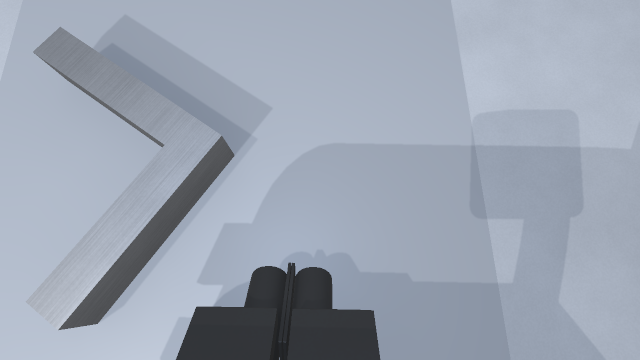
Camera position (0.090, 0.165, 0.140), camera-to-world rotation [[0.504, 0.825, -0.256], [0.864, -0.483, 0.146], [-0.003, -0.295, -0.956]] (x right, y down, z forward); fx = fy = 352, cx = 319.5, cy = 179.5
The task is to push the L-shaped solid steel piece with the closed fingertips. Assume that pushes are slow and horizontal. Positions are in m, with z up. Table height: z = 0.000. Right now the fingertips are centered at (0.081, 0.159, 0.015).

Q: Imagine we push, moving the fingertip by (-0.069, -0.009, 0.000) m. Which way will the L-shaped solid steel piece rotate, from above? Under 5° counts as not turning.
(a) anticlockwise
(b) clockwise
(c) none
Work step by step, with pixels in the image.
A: The push goes from (292, 274) to (185, 128).
In the image, it goes mostly up.
The center of mass is at (134, 158). Projected to the push's height, it's at (128, 153).
The push's line passes right of the center of mass.
Pushing up, right of the center of mass, turns it counterclockwise.
Answer: a
